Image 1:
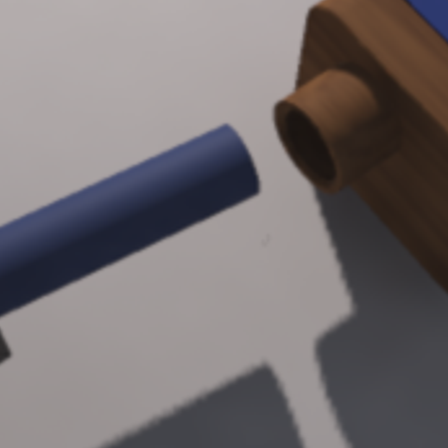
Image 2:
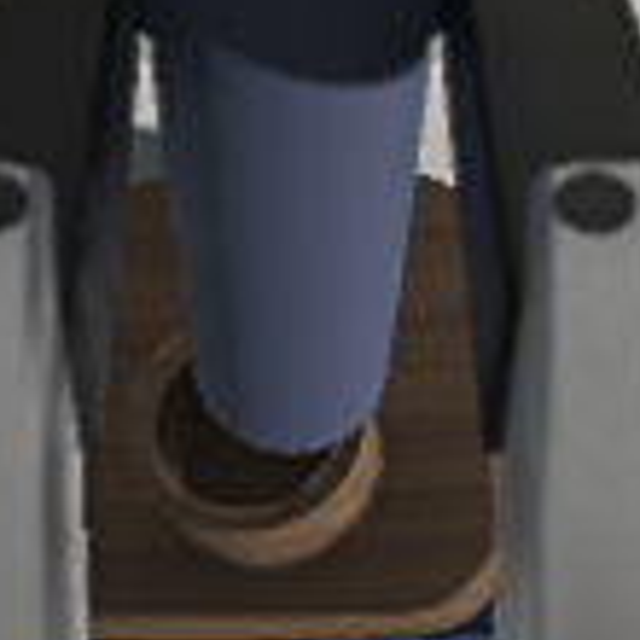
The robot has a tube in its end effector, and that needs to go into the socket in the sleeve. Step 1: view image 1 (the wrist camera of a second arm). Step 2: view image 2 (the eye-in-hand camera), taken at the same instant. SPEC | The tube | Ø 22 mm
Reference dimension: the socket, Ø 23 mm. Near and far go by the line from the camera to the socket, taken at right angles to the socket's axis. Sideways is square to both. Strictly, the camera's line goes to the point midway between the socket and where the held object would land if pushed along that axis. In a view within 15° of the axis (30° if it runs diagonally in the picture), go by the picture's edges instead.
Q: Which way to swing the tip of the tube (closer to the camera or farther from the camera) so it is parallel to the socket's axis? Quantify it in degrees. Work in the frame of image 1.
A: farther, 3.1 deg
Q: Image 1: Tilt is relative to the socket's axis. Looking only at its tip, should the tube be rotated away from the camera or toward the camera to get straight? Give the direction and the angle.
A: Away from the camera, 3.1°
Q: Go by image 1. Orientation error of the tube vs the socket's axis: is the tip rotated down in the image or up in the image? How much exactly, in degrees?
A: down, 7.6 deg
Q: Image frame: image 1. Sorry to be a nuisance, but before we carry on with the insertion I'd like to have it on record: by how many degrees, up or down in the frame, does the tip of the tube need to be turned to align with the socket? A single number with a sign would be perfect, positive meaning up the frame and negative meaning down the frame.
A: +7.6°
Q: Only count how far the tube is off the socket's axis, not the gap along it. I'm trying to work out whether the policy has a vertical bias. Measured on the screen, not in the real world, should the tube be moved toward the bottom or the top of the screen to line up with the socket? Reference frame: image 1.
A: Bottom
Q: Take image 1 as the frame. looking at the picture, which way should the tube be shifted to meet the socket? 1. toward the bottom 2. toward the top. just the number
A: 1
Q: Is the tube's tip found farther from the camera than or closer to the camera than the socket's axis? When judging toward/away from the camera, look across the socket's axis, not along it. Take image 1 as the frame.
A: farther
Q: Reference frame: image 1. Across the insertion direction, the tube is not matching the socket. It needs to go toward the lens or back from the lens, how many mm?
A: Toward the lens, 4.5 mm.
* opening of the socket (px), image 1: (306, 148)
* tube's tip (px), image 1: (241, 159)
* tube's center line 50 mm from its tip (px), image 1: (78, 235)
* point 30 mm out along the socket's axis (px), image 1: (220, 204)
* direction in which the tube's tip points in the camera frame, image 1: [0.88, -0.43, 0.22]
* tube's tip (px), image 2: (290, 365)
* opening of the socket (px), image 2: (242, 419)
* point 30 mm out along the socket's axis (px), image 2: (197, 343)
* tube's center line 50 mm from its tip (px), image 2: (290, 193)
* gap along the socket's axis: 16.7 mm
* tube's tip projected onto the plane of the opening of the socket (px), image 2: (310, 405)
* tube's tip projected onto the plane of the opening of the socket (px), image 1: (287, 129)
